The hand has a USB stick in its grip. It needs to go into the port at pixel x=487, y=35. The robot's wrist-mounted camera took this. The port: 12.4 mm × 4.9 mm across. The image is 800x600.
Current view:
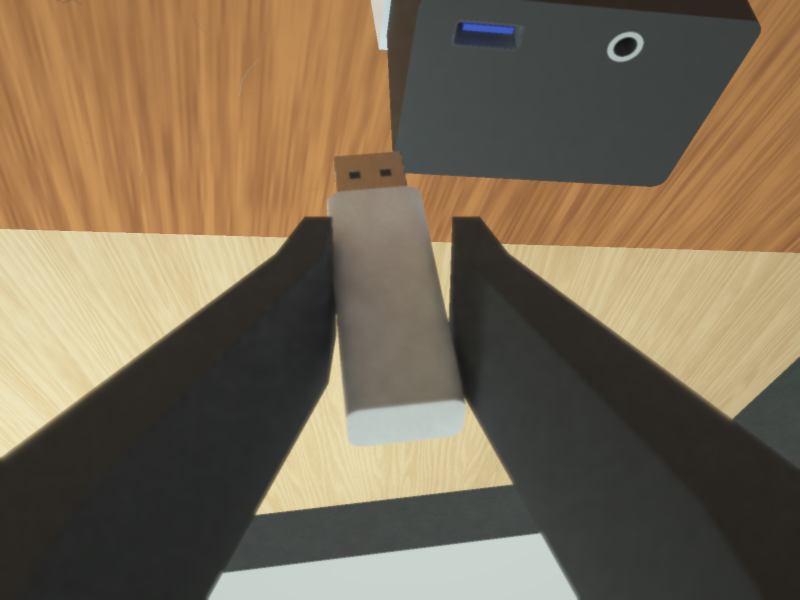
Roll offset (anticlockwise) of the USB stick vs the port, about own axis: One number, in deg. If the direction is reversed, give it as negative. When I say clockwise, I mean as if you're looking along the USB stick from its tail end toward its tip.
6

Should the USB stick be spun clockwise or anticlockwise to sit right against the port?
clockwise

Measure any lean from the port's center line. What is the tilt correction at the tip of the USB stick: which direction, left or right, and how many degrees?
Right, 5°

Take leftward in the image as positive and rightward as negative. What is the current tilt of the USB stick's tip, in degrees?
5°

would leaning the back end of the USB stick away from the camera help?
yes

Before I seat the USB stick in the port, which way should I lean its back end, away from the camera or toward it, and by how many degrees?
Away from the camera, by 6 degrees.

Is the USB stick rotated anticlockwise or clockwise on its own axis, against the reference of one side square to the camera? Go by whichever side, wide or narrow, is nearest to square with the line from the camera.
Clockwise

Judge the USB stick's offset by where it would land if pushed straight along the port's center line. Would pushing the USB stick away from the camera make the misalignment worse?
Yes

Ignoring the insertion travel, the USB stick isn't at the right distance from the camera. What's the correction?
Bring it closer to the camera.
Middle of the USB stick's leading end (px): (367, 163)
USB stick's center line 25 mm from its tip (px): (382, 265)
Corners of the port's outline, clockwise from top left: (458, 21), (523, 27), (516, 49), (453, 44)
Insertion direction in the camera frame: [-0.04, -0.84, 0.54]
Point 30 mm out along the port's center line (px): (507, 151)
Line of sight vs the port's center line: 38°
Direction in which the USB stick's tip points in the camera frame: [-0.12, -0.76, 0.63]
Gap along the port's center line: 24.4 mm
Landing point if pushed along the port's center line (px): (365, 71)
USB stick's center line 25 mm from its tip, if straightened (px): (370, 278)
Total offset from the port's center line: 24.6 mm
